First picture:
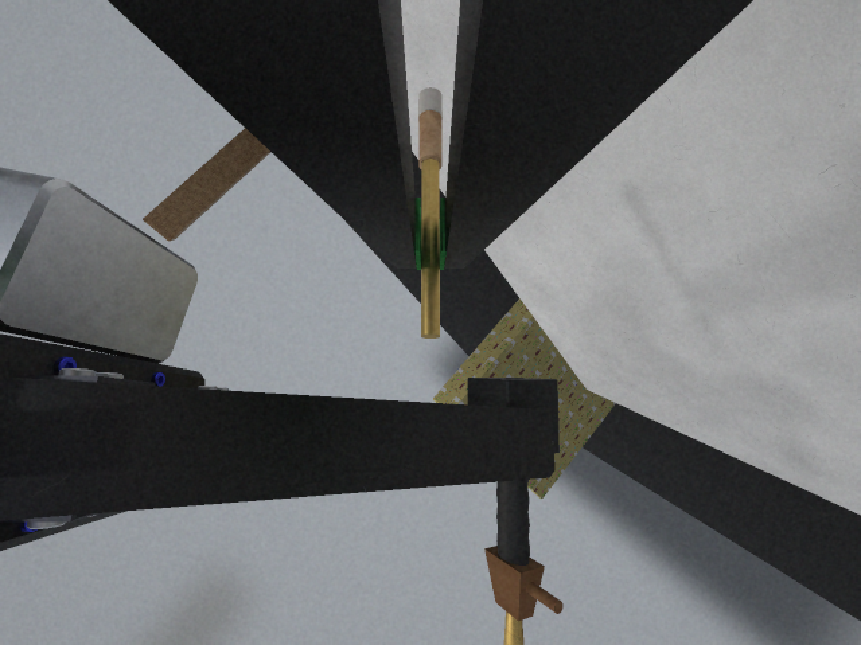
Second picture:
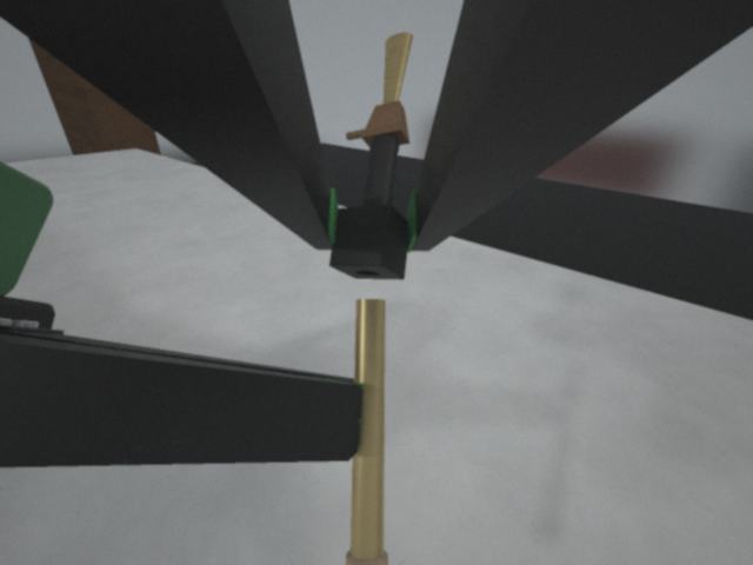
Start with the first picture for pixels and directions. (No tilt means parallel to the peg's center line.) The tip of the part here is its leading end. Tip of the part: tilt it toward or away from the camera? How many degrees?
Away, 7°
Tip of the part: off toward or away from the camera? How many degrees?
Toward, 7°
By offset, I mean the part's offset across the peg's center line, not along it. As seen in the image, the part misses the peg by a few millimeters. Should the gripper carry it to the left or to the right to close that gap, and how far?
To the left, 22 mm
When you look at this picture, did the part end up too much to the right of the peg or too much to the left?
right
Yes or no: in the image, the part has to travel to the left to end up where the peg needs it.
Yes
